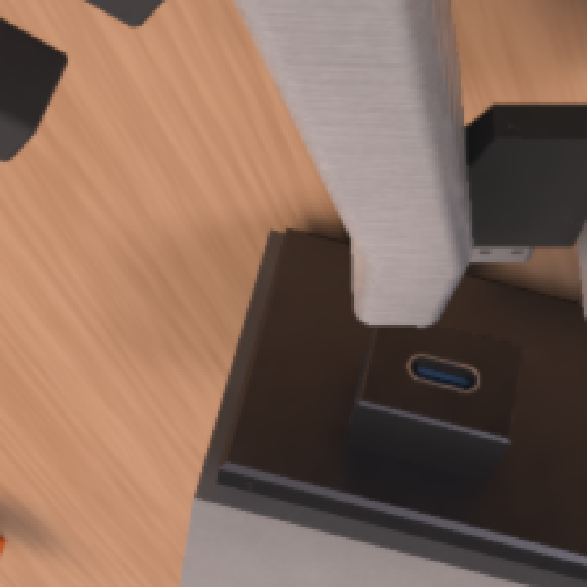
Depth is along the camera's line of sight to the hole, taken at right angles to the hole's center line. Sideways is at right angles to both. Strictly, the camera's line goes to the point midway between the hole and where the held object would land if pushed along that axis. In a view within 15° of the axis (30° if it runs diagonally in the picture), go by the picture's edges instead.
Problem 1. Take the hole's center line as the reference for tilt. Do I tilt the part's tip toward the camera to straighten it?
Yes.
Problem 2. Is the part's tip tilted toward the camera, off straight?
No.
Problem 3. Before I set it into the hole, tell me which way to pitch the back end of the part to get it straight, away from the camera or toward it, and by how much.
Away from the camera by 7°
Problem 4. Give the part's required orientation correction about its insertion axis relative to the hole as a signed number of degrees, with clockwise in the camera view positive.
15°
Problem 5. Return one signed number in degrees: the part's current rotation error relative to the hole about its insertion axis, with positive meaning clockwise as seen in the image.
-15
